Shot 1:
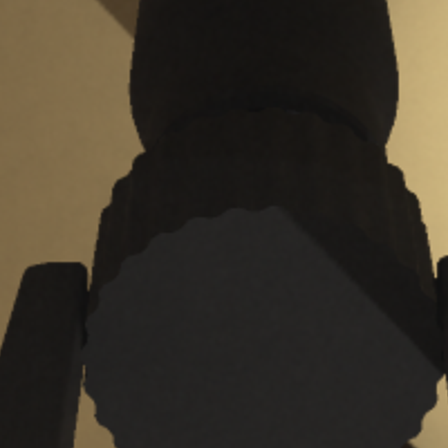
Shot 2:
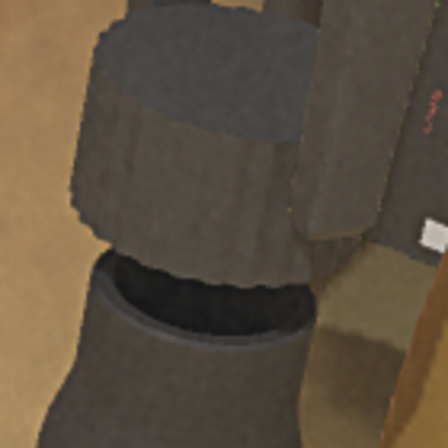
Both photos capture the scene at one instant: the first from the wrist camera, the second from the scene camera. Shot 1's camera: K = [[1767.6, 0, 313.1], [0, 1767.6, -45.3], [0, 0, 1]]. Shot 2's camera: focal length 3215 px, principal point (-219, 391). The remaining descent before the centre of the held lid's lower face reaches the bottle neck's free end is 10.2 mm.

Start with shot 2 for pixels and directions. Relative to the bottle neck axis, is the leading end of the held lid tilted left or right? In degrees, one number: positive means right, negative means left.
-0.1

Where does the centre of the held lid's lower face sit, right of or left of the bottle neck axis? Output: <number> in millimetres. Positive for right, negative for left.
-0.7
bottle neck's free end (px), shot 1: (266, 198)
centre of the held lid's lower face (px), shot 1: (262, 253)
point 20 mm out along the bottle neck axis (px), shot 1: (267, 303)
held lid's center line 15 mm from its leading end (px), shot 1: (263, 338)
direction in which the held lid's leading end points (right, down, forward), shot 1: [-0.04, -0.40, 0.91]
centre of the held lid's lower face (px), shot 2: (214, 212)
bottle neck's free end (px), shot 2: (205, 287)
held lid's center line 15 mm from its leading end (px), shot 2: (237, 100)
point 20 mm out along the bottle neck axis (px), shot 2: (234, 140)
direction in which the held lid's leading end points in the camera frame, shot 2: [-0.11, 0.84, 0.53]
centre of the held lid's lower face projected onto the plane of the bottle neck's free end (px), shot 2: (199, 285)
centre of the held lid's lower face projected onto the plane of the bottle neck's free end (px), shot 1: (261, 201)
